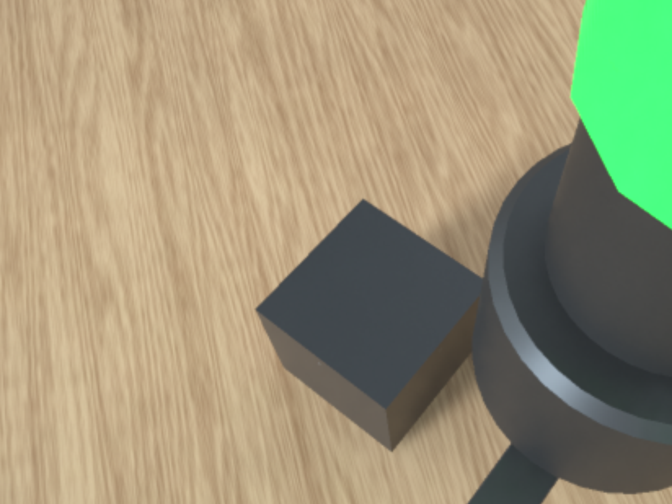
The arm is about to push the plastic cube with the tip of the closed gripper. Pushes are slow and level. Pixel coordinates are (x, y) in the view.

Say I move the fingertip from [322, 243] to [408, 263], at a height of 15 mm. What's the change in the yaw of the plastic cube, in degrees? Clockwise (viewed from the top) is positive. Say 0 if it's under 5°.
37
